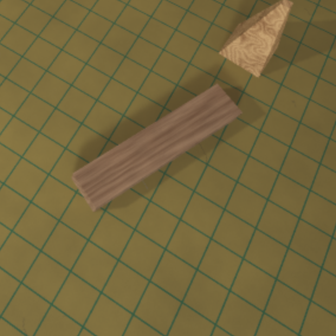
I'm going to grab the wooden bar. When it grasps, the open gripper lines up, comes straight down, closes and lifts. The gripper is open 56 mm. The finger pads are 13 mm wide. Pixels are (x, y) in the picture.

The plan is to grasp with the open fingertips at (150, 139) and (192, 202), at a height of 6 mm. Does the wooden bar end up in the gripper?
No
